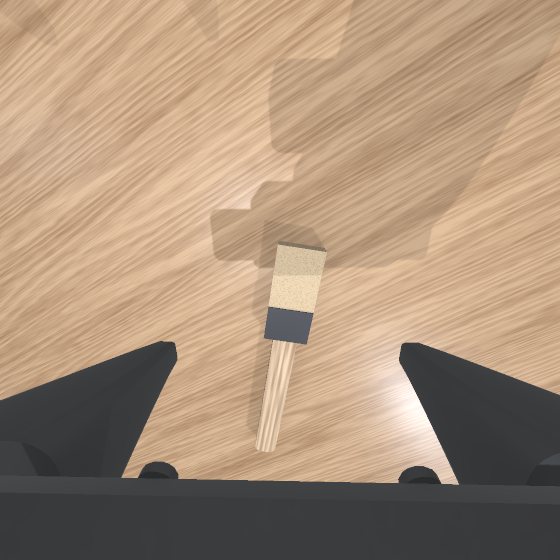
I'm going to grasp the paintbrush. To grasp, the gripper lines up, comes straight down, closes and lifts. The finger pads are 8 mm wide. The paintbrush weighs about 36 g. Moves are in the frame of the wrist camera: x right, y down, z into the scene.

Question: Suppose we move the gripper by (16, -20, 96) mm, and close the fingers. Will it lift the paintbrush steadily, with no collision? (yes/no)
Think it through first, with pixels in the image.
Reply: Open fingertips: (253, 285) and (358, 285)
Their height above the table: 5 mm
Way in: clear.
The fingers overlap it by 7 mm from their tips.
Width at the pads: 34 mm
Once gripped, the pads press on it about 10° from head-on.
Weight: about 36 g
Center of mass: (282, 348), 53 mm horizontally from the middle of where it's gripped
The pads can hold that.
Answer: yes

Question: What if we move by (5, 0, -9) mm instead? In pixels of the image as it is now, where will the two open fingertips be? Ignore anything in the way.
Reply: (181, 359) and (432, 360)

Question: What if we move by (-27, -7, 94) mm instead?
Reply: (192, 303) and (298, 303)
